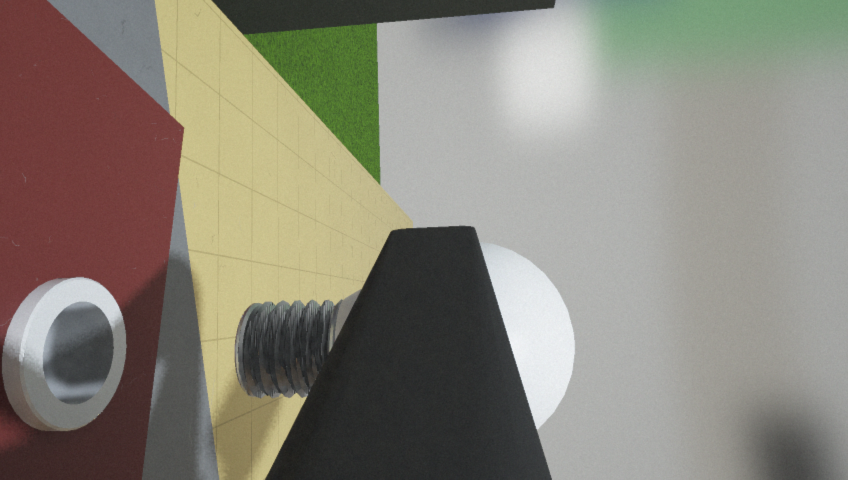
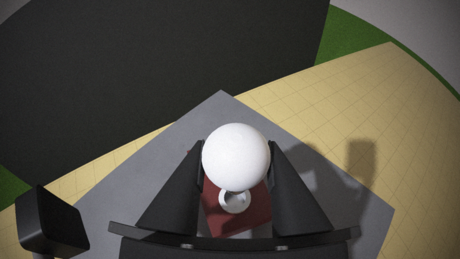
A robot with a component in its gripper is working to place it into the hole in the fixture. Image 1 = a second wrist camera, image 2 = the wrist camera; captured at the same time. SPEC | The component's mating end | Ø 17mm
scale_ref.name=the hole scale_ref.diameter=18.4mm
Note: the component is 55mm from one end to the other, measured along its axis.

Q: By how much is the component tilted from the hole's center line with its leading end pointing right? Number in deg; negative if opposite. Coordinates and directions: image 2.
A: 0
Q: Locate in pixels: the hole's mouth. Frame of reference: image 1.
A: (81, 352)
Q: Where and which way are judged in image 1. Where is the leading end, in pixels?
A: (253, 349)
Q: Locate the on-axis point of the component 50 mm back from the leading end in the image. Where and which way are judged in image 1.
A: (540, 342)
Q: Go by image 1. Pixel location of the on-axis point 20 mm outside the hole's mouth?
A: (185, 349)
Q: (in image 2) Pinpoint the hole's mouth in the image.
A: (234, 197)
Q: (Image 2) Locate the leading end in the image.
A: (235, 183)
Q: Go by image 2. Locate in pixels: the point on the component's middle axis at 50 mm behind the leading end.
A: (236, 144)
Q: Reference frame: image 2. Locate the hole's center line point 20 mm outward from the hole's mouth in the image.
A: (234, 189)
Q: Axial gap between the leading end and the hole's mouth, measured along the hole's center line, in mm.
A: 32 mm
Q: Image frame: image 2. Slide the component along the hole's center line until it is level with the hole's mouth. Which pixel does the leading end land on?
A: (235, 197)
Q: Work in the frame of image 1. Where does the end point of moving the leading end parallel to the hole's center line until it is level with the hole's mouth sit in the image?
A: (82, 353)
